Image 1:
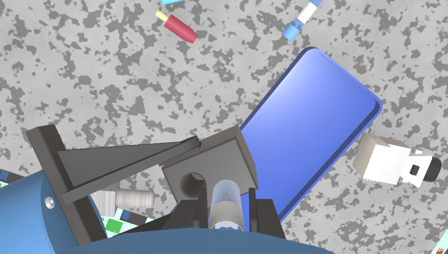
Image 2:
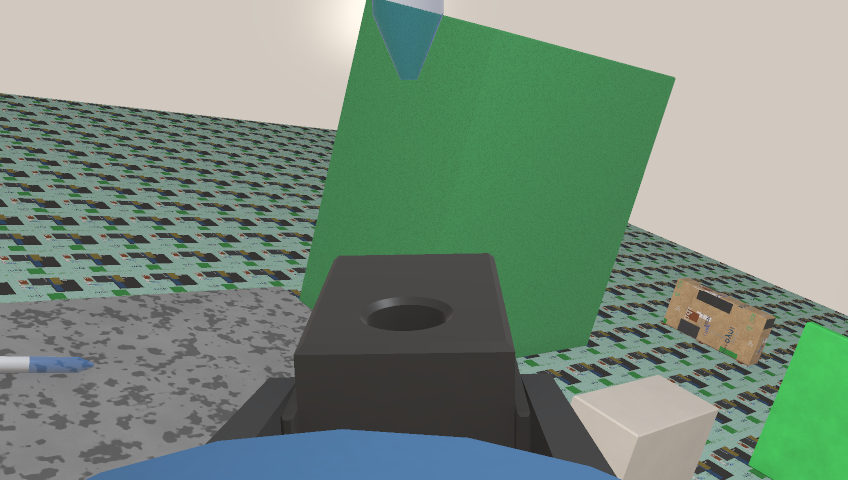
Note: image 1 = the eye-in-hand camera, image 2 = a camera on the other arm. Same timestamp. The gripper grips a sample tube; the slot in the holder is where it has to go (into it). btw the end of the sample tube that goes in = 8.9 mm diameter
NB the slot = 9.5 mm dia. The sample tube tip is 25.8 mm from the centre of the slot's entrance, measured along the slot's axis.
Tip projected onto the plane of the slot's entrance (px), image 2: (414, 270)
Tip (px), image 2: (408, 79)
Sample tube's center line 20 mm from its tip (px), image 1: (226, 203)
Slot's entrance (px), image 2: (406, 312)

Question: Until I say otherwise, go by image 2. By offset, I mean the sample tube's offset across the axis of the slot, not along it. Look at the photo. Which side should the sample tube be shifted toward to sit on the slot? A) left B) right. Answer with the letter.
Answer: A

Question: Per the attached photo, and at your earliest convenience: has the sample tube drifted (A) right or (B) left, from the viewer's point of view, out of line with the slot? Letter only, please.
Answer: A
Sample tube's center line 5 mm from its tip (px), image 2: (408, 39)
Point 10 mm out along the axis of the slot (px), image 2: (403, 231)
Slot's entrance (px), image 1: (193, 185)
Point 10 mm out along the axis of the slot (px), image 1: (190, 191)

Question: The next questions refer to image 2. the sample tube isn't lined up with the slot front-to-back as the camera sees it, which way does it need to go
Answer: forward, toward the camera

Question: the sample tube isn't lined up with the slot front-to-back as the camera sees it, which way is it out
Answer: back, away from the camera
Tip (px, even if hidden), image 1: (226, 186)
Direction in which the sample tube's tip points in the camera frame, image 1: [0.00, -0.10, 1.00]
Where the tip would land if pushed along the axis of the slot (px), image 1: (229, 171)

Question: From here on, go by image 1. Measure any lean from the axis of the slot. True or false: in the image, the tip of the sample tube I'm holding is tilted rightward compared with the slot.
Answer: False

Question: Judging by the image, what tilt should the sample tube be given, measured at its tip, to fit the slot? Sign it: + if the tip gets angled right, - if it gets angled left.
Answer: 2.3°
